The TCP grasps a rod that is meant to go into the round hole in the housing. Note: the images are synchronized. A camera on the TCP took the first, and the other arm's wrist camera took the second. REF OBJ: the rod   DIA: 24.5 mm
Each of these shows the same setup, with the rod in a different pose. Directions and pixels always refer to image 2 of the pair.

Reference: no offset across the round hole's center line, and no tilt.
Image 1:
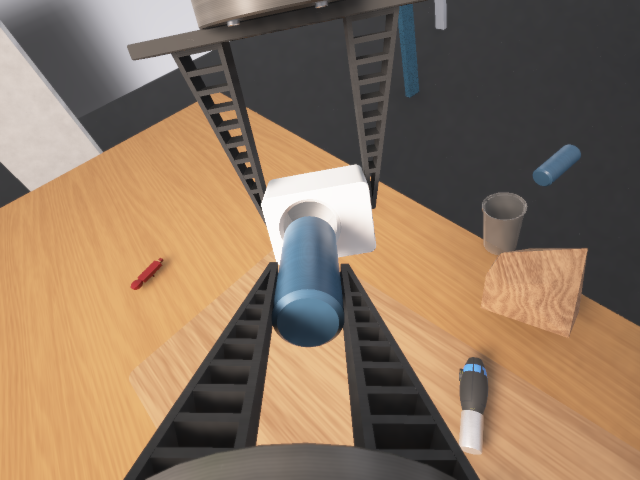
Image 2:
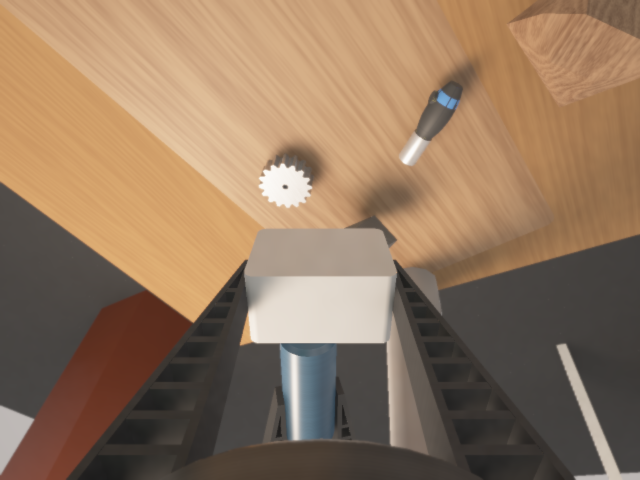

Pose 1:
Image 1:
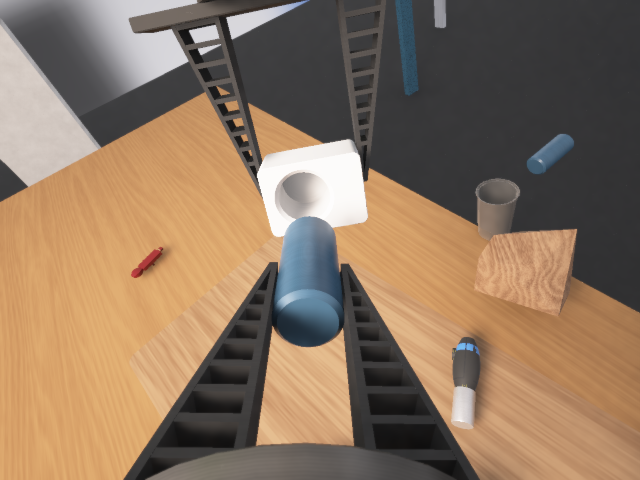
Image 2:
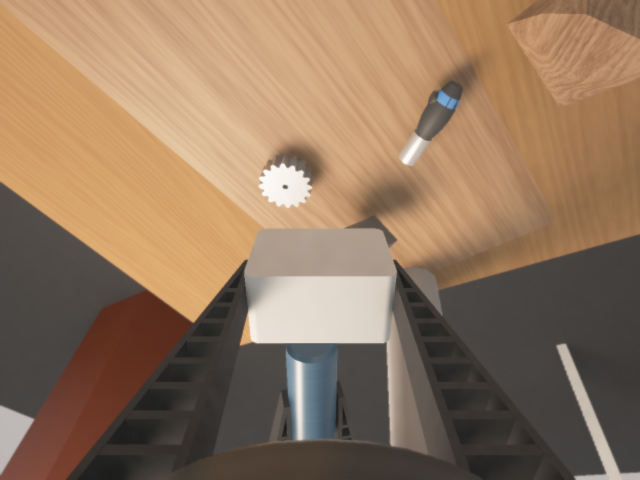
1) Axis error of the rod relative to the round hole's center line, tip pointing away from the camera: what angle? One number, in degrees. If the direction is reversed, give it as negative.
0
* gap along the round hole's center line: 25 mm
